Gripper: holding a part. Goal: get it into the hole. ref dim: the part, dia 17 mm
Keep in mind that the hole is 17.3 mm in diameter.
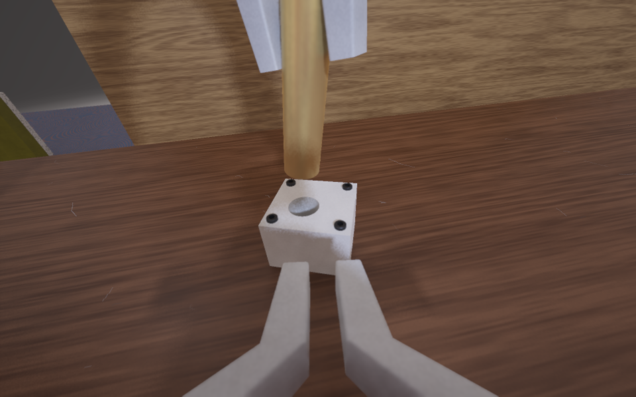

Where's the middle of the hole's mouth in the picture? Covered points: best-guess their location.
(303, 206)
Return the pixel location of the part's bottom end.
(301, 169)
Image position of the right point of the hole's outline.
(319, 204)
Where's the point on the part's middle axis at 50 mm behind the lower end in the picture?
(306, 48)
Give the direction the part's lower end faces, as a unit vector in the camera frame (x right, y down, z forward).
[-0.07, 0.76, 0.65]
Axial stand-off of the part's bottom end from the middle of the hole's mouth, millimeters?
24 mm
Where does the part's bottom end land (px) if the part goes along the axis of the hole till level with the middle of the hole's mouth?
(306, 206)
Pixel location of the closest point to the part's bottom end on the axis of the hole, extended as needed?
(299, 168)
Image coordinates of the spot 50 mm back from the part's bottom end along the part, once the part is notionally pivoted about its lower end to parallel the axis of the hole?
(288, 47)
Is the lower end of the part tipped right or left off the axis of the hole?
left
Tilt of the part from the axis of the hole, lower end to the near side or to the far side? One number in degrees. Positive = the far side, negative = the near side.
4
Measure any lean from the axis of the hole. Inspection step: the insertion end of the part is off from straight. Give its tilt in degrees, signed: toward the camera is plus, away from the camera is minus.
-4°
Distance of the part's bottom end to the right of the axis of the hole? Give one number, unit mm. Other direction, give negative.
1
